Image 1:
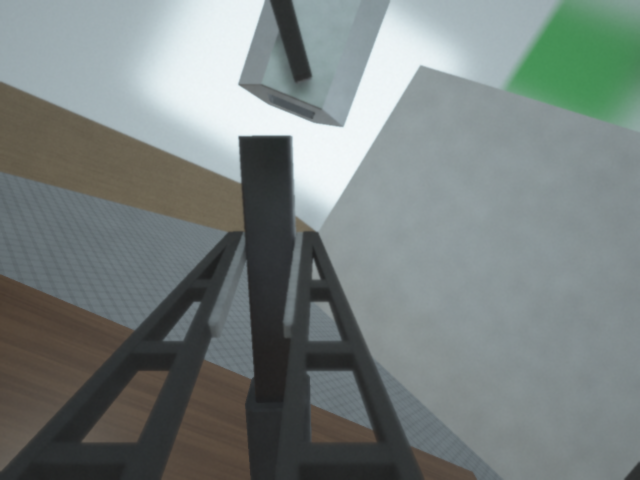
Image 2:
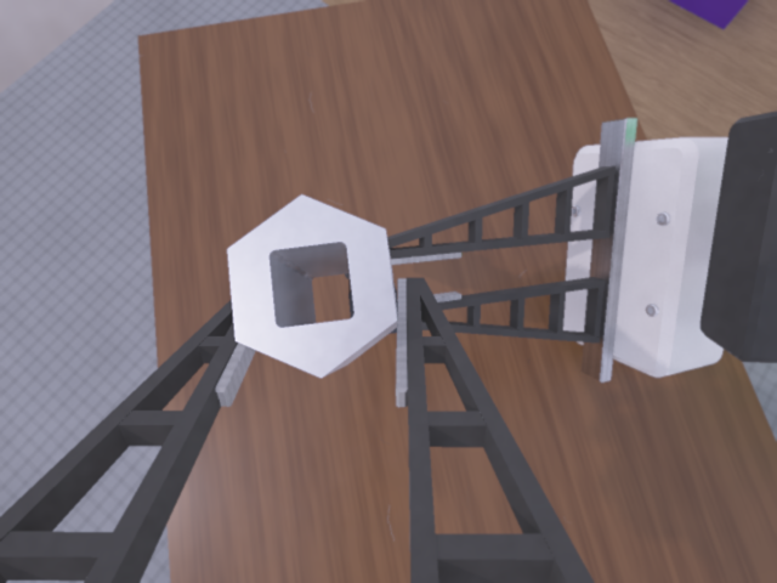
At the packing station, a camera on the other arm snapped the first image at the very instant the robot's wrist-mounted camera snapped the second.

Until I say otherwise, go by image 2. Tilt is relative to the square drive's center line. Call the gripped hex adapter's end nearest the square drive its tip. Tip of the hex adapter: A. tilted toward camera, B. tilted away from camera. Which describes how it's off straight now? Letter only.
B

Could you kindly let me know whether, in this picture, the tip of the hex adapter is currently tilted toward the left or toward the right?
The tip is tilted toward the right.

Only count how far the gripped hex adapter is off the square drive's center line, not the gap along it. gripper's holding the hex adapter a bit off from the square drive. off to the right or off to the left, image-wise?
to the left

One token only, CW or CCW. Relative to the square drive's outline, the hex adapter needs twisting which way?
CW

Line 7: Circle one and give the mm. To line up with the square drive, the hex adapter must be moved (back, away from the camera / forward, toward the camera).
Back, away from the camera, 5.9 mm
